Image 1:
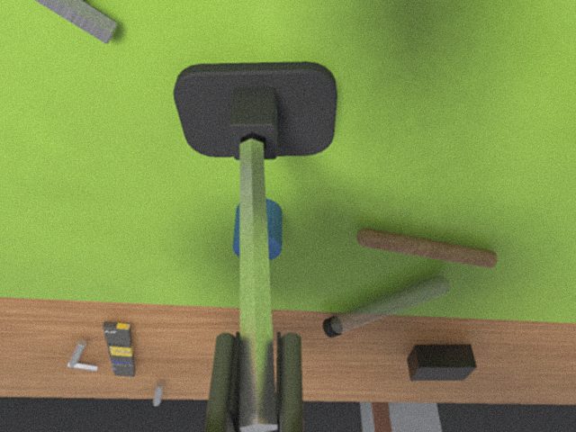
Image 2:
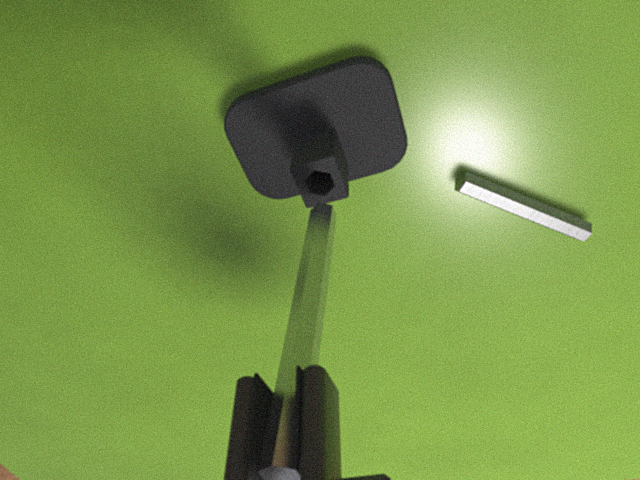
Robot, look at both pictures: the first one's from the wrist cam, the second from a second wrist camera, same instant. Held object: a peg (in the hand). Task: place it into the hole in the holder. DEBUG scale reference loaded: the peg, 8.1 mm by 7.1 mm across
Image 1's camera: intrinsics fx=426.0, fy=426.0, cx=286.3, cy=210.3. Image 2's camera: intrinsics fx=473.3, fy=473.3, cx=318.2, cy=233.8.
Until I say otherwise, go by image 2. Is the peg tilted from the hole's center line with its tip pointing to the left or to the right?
right

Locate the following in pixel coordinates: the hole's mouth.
(319, 183)

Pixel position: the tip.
(323, 212)

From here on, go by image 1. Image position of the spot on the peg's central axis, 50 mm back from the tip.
(255, 297)

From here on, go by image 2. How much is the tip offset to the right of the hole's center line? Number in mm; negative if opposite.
1.8

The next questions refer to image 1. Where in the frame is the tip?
(251, 148)

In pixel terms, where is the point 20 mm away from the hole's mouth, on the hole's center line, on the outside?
(250, 189)

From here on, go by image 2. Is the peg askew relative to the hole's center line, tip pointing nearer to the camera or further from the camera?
nearer

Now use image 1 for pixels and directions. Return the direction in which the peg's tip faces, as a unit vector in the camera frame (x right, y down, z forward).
[-0.07, -0.79, 0.61]

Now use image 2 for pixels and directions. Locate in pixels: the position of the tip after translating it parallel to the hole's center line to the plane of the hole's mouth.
(324, 198)

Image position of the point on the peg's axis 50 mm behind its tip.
(301, 346)

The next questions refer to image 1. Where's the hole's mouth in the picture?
(253, 143)

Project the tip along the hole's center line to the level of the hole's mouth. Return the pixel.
(253, 130)

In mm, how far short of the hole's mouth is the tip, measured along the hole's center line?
8.1 mm

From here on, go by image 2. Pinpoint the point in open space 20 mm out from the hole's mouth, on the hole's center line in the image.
(316, 221)

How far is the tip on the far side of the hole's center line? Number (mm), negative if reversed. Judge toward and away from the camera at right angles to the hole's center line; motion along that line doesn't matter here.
5.3

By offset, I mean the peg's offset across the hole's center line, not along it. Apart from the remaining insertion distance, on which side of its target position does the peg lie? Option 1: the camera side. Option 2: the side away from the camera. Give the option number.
2
